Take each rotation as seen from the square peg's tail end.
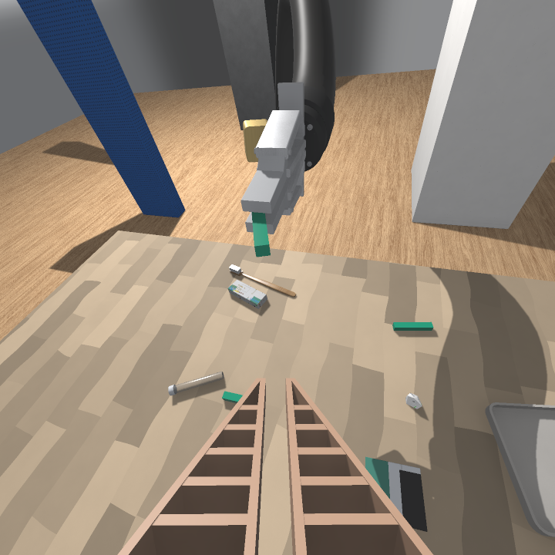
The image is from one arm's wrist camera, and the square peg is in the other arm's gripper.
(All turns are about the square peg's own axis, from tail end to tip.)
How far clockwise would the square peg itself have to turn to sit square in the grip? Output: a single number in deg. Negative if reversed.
0
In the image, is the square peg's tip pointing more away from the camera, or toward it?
toward
